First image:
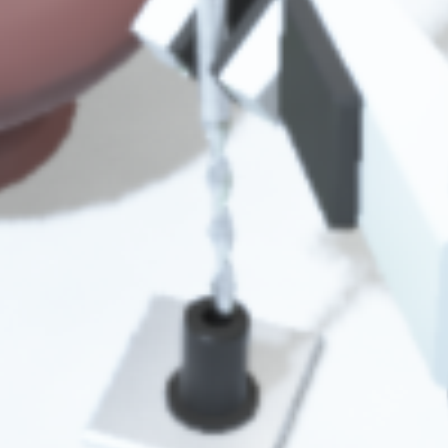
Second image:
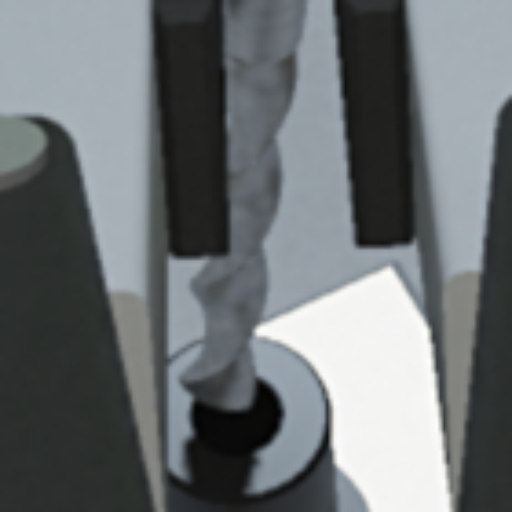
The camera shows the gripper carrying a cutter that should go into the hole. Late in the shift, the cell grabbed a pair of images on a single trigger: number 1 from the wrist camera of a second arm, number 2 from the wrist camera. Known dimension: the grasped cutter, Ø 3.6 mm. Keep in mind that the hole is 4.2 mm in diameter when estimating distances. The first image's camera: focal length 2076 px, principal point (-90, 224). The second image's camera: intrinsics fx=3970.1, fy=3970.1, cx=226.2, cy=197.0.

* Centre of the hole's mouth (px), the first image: (217, 316)
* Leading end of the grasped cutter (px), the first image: (223, 304)
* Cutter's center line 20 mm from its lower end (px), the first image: (218, 186)
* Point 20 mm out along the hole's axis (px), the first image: (224, 206)
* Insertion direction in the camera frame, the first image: [0.06, 0.73, 0.68]
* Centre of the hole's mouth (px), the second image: (236, 414)
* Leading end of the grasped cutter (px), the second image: (215, 390)
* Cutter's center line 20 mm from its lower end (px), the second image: (241, 171)
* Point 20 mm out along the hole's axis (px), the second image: (217, 203)
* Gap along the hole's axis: 0.0028 m
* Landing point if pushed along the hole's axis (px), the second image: (218, 417)
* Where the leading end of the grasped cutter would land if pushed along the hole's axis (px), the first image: (222, 318)
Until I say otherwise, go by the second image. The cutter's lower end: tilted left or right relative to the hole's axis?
Left
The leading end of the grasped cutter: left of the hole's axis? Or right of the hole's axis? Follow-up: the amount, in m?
Left, 0.0009 m
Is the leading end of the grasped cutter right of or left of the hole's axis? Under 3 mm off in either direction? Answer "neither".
neither
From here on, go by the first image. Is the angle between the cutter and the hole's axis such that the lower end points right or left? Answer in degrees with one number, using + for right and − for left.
5
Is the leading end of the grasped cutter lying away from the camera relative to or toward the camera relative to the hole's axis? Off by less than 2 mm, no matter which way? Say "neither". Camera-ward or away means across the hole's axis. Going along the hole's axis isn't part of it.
neither
